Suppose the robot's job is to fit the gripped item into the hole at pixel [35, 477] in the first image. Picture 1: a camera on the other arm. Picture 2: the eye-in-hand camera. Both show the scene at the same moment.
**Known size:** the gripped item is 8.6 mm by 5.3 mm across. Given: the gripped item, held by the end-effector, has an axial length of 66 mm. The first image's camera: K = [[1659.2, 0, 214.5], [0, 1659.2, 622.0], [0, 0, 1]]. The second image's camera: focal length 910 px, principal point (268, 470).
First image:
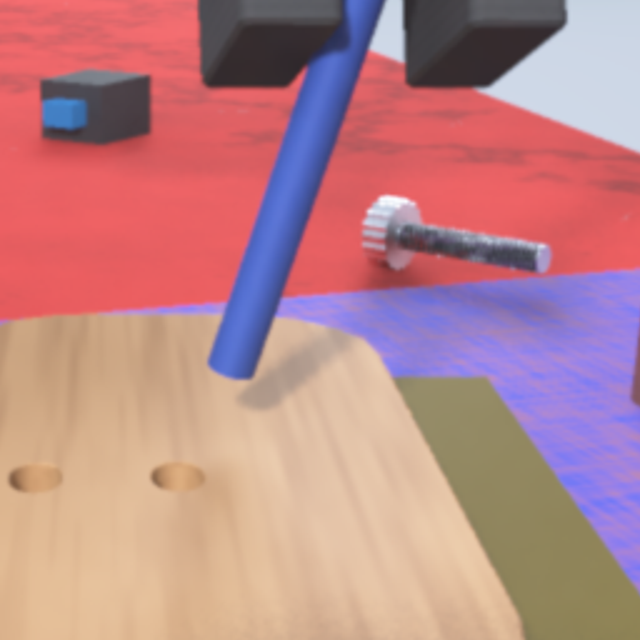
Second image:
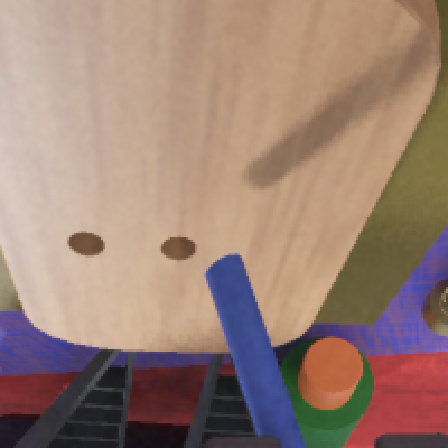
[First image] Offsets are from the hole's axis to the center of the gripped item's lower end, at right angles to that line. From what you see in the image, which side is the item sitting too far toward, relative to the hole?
The right
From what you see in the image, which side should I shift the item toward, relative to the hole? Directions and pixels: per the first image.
The left
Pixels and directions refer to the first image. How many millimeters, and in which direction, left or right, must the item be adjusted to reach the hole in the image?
21 mm, left
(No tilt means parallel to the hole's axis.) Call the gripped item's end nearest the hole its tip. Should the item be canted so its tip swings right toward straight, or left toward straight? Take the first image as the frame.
Right
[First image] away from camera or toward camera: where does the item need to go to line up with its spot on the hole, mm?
toward camera, 12 mm
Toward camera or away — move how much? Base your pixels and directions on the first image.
12 mm toward the camera.
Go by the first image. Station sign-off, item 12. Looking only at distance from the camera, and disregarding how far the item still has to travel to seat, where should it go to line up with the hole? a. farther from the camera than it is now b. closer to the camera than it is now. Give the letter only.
b
